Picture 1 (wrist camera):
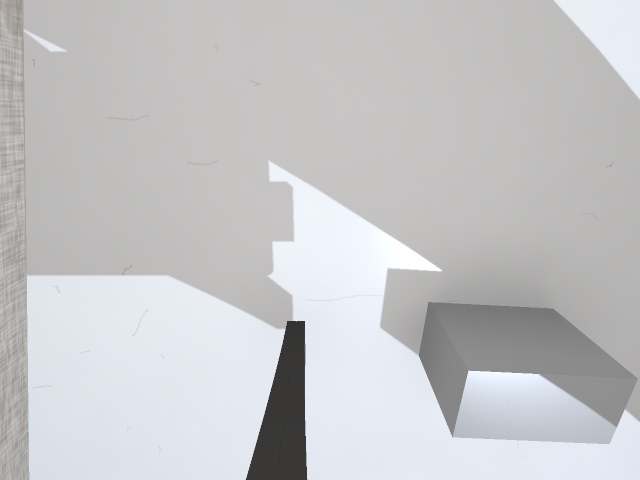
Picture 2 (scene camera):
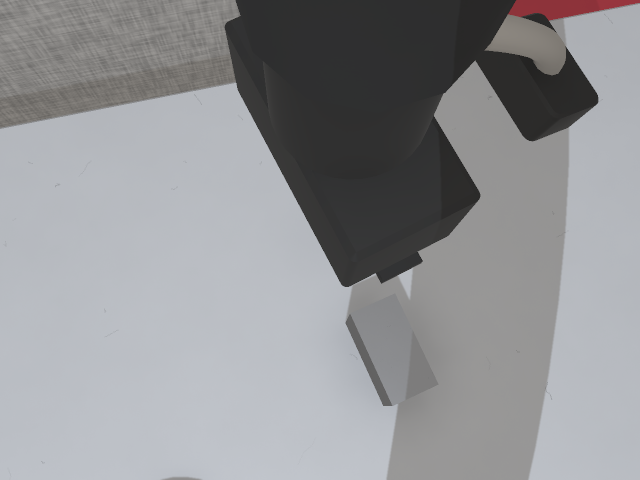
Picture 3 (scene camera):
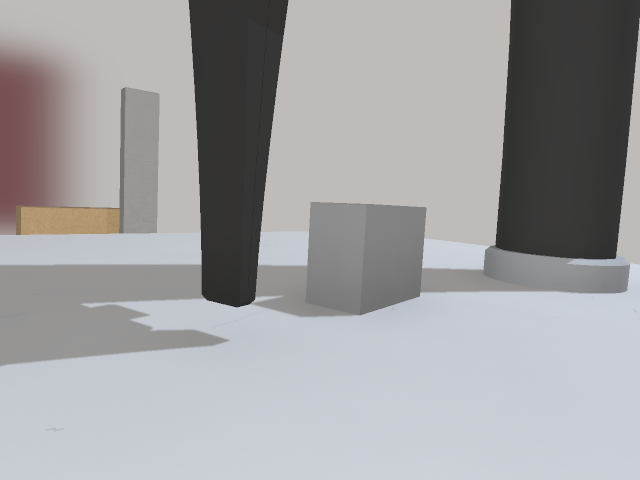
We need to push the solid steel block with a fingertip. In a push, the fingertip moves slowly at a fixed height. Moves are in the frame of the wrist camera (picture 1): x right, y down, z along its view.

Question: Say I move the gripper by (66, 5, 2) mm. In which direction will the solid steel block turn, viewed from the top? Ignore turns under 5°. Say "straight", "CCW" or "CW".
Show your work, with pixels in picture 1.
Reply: The push goes from (296, 336) to (445, 345).
In picture 1, it goes mostly right.
The center of mass is at (508, 365). Projected to the push's height, it's at (495, 348).
The push's line passes through the center of mass.
Pushing right, through the center of mass, slides it with almost no turn.
Answer: straight
